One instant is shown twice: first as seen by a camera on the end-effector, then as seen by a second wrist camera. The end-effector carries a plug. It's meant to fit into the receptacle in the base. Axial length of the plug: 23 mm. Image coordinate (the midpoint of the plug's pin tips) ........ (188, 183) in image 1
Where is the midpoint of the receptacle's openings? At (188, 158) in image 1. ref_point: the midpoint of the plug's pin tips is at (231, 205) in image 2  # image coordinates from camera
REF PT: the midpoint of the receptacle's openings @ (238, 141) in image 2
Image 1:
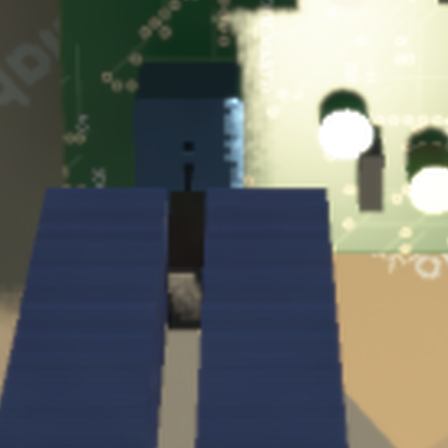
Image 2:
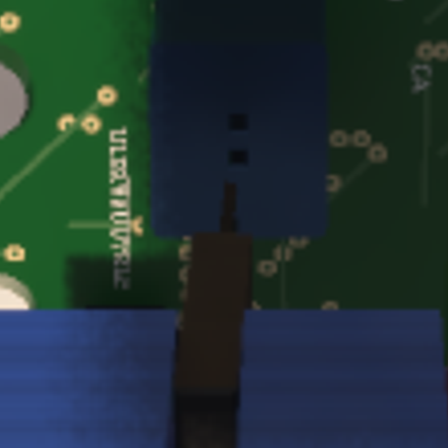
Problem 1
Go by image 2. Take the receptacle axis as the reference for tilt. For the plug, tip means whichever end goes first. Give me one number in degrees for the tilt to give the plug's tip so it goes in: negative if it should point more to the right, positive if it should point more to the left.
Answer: +2°
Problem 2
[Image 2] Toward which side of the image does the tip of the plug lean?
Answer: Right
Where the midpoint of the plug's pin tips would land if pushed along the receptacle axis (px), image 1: (190, 150)
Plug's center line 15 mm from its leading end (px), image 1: (187, 257)
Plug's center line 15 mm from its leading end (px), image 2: (215, 350)
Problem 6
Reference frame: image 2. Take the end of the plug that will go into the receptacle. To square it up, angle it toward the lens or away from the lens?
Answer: Away from the lens
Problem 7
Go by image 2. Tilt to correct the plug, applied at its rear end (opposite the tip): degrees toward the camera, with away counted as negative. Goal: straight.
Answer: 4°
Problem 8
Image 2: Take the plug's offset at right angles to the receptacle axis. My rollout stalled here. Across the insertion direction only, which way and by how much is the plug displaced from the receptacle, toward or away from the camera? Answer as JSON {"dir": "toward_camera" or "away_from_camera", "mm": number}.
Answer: {"dir": "away_from_camera", "mm": 1.0}
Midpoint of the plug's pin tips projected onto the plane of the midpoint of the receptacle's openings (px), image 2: (234, 154)
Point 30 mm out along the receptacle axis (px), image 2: (223, 402)
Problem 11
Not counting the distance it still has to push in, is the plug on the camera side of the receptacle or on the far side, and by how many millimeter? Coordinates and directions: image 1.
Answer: On the camera side, 1.0 mm.
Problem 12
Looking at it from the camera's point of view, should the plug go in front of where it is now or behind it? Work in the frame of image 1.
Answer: behind
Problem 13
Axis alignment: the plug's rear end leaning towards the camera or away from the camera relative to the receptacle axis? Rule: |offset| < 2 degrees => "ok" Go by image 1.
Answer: Towards
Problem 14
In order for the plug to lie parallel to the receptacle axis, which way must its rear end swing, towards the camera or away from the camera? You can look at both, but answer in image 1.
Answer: Away
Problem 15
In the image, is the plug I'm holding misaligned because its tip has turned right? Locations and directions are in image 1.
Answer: No
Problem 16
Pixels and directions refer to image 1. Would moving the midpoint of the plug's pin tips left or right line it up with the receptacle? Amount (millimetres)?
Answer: Left, 0.2 mm
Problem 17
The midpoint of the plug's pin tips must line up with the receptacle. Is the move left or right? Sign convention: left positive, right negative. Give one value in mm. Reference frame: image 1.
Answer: 0.2
